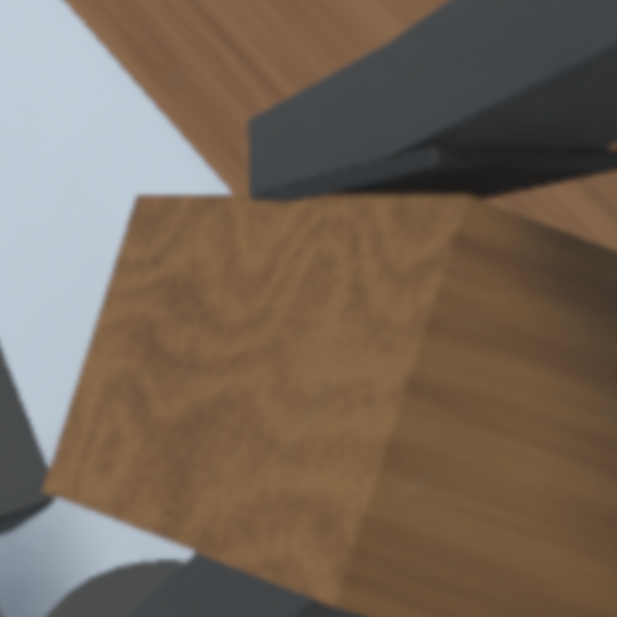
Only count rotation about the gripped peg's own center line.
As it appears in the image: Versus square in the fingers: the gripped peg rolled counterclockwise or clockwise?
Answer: Clockwise
